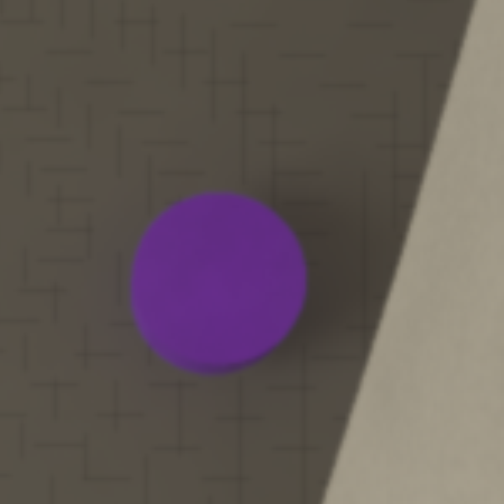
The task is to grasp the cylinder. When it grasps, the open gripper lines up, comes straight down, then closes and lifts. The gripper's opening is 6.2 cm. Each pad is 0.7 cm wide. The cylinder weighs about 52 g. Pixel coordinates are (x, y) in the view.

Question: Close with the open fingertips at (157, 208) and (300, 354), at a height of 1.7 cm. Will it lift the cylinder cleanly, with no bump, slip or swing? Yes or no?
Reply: Yes
